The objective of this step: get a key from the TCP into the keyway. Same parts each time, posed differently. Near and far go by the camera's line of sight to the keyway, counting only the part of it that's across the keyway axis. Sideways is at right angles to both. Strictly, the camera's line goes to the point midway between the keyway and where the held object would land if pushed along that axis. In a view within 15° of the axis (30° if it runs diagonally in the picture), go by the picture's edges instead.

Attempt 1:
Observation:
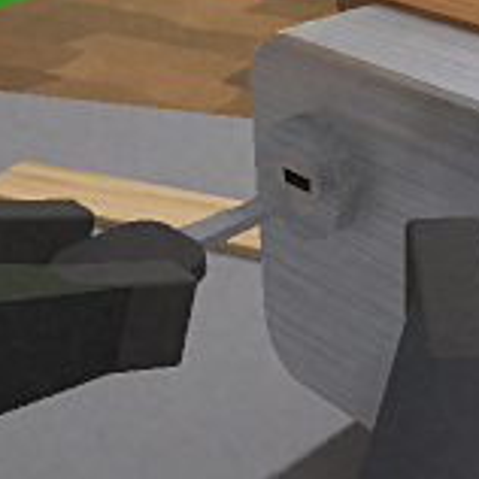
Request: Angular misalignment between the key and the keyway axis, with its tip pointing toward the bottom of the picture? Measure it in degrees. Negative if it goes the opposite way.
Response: -3
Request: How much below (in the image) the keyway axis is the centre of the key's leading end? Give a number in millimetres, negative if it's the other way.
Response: 1.5
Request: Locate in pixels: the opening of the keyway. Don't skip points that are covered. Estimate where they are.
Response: x=297, y=180
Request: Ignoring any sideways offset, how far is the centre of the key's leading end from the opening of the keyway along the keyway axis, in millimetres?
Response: 3.0 mm

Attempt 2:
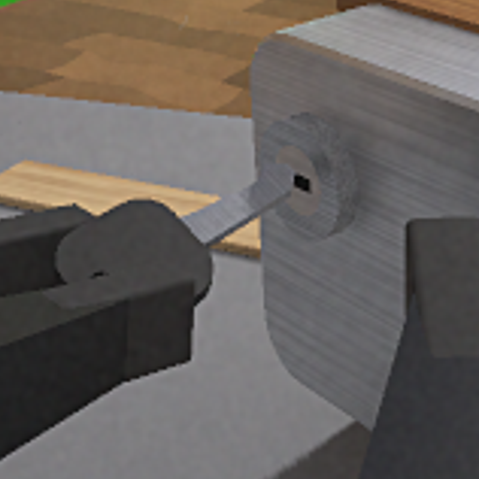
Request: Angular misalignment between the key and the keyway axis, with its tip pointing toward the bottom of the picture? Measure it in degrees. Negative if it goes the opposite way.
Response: -9
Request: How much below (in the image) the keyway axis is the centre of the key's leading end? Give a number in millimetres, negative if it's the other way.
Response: -1.9
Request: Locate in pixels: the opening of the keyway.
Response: x=297, y=180
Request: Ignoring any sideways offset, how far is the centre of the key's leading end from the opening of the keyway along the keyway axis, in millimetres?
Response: 3.0 mm

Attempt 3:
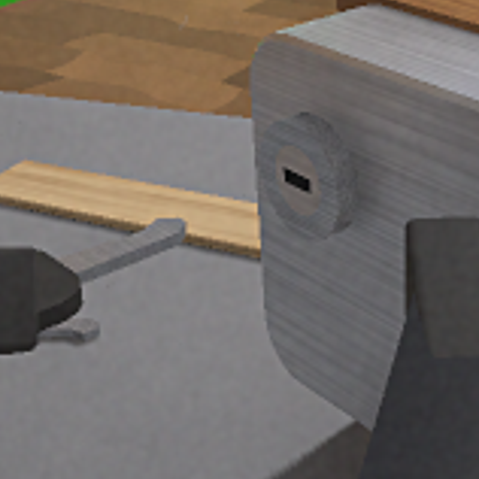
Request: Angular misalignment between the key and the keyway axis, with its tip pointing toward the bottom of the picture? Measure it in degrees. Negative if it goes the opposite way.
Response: 0
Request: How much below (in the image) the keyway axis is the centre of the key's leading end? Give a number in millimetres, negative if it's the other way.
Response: 0.0
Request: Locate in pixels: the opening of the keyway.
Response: x=297, y=180
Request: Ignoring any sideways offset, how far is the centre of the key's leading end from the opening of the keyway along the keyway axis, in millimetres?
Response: 24.8 mm

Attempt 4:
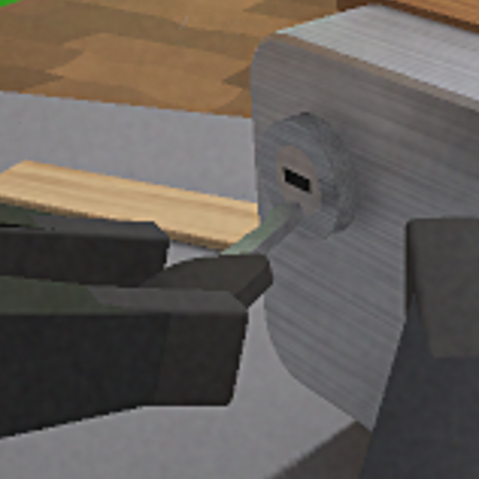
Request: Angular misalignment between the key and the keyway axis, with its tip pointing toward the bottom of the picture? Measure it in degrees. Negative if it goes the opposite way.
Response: -11
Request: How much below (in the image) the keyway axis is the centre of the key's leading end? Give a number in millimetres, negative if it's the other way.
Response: 4.3
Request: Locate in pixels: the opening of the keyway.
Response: x=297, y=180
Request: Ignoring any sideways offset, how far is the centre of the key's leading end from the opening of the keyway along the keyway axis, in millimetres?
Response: 2.9 mm

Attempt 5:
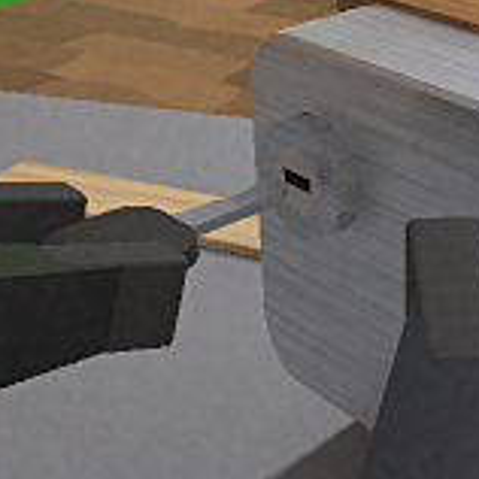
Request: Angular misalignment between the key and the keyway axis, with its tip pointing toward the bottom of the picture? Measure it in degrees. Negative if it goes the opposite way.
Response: 0
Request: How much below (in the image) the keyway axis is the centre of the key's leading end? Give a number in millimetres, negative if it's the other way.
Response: 0.0
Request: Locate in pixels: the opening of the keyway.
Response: x=297, y=180
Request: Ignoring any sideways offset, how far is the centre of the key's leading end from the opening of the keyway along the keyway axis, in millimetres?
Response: 3.2 mm

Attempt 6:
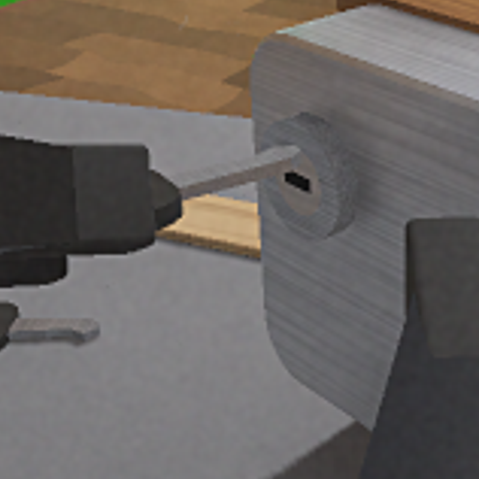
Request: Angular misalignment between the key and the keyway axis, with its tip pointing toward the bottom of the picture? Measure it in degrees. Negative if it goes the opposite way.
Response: 5
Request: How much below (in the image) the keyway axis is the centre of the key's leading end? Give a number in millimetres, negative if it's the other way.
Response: -4.2
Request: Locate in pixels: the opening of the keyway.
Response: x=297, y=180
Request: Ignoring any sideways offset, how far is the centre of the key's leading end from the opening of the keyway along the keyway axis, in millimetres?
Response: 11.2 mm

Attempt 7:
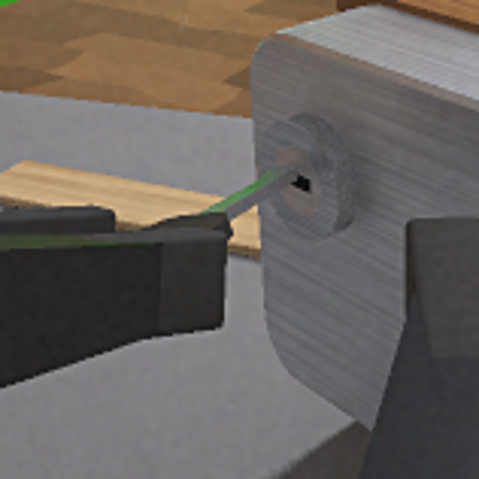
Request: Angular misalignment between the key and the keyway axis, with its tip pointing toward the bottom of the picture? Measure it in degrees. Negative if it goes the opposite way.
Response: -8
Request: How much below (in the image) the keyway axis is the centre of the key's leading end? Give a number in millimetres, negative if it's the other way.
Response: -2.3
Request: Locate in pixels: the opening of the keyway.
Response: x=297, y=180
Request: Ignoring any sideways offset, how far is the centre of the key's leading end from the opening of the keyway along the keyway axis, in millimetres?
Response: 0.9 mm
